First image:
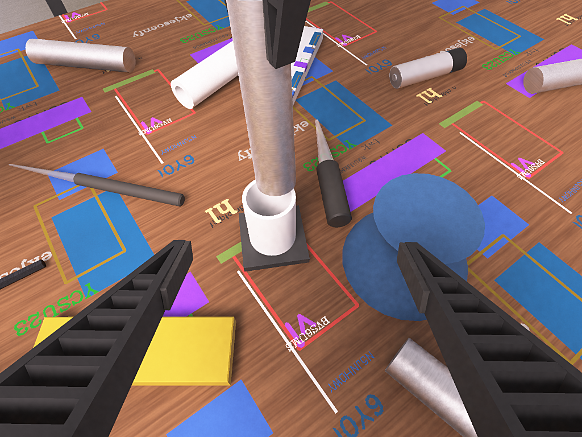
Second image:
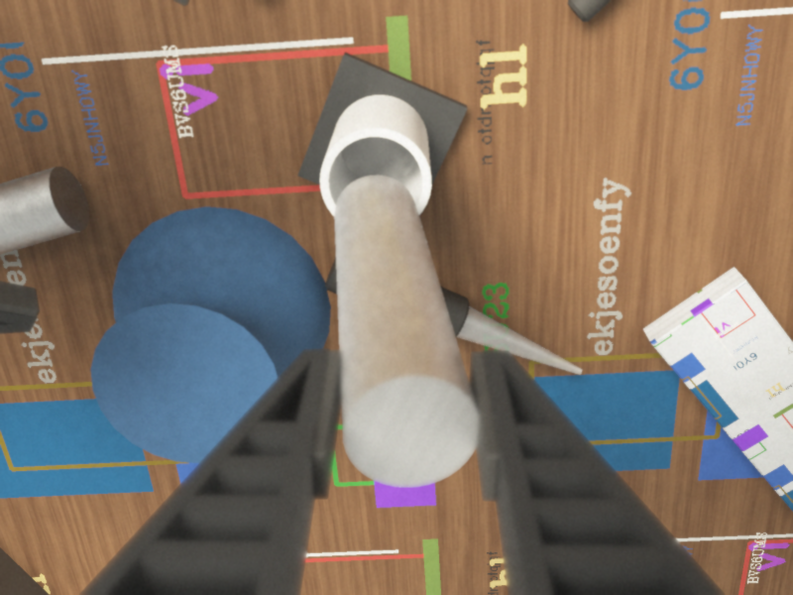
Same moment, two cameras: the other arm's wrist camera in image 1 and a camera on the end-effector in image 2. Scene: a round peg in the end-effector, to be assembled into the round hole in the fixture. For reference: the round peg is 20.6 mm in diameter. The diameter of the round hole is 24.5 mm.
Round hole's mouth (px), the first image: [268, 197]
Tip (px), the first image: [276, 181]
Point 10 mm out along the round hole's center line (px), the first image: [267, 185]
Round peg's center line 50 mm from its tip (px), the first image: [267, 95]
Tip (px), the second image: [375, 214]
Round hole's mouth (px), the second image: [375, 183]
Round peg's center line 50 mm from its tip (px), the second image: [391, 308]
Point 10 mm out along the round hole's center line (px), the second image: [374, 195]
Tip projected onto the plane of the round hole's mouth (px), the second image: [377, 202]
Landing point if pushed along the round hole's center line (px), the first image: [276, 192]

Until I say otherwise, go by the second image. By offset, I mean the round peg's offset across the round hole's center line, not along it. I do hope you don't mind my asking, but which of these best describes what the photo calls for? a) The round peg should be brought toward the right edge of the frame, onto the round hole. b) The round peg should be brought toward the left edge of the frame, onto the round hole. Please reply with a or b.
b

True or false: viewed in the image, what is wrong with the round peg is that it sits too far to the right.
True

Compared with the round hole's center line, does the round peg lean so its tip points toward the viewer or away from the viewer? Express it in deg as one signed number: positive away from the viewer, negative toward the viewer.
-1

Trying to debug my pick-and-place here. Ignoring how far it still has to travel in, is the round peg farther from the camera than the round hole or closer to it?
Farther

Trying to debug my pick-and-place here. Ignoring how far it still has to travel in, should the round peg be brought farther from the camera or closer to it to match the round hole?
Closer

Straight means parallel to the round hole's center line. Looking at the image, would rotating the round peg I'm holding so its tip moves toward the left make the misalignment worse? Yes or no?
Yes

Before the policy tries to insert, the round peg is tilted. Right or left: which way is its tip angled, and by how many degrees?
Left, 6 degrees

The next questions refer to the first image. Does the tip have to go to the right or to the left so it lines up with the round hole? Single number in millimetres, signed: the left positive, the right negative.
4

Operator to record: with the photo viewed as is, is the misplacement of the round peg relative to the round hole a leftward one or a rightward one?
Rightward

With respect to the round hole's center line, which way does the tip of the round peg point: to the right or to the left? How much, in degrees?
Right, 1 deg
